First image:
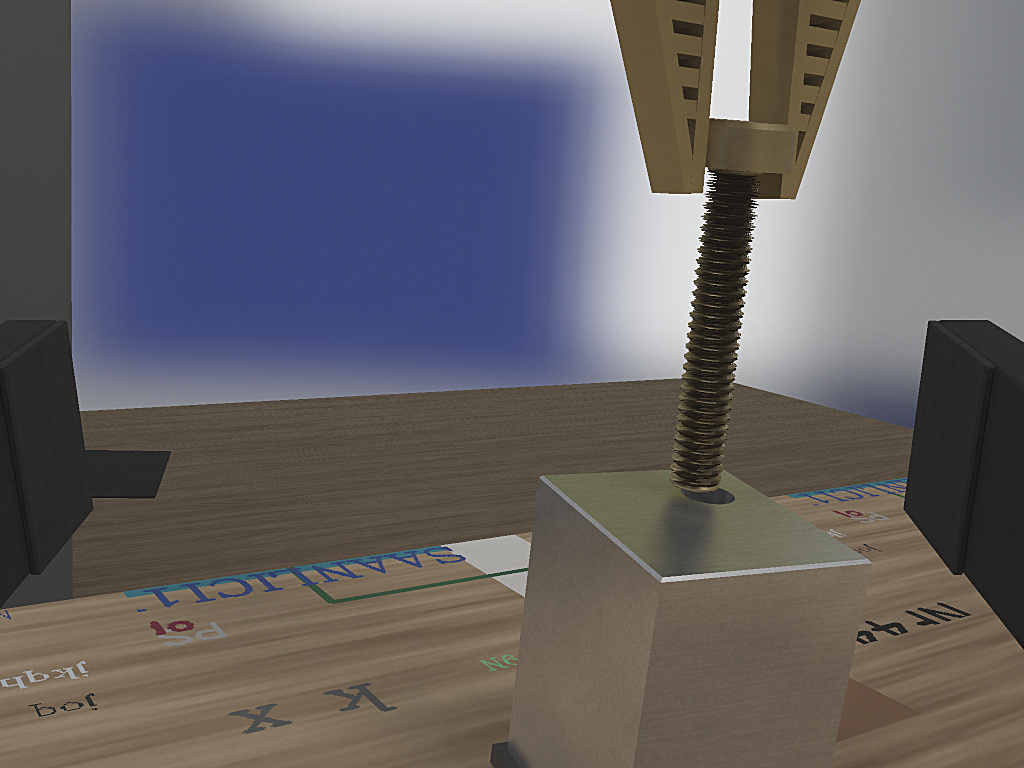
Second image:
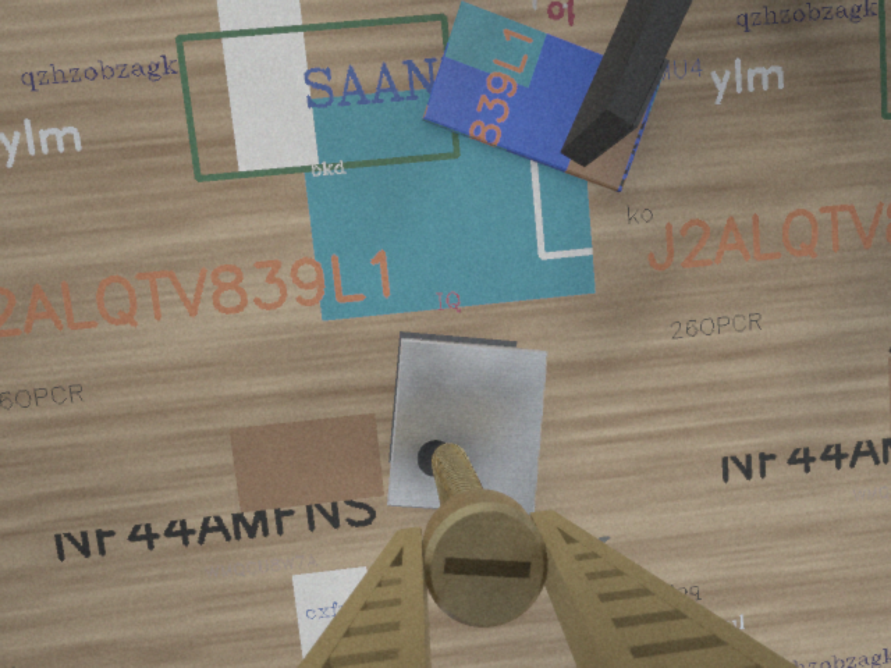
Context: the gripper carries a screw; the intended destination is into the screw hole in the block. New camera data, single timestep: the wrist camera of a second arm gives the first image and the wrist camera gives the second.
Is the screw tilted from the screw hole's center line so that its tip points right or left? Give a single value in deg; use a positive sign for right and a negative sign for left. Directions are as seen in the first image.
+1.3

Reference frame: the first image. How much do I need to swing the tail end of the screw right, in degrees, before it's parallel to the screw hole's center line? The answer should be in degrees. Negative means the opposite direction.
+1.3

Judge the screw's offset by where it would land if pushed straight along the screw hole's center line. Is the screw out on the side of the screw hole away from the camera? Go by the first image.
No

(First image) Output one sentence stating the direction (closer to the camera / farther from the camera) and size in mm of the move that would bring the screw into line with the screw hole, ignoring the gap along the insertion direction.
Move it 2 mm farther from the camera.

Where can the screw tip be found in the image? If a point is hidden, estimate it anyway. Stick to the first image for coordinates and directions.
[694, 483]

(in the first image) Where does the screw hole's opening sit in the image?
[707, 494]

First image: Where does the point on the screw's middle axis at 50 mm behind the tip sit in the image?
[728, 217]

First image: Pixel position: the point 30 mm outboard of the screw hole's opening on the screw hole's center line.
[732, 341]

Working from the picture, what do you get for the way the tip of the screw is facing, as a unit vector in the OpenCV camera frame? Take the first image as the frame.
[-0.08, 0.96, 0.26]

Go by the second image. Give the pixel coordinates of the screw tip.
[449, 460]

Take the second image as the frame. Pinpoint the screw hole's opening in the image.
[435, 458]

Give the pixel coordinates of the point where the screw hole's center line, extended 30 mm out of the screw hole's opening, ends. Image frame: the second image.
[440, 489]

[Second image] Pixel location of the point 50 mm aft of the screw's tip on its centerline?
[473, 527]

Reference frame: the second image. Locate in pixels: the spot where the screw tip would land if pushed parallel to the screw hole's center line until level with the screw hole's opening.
[448, 458]

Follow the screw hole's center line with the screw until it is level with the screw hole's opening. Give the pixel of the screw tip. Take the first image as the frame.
[692, 495]
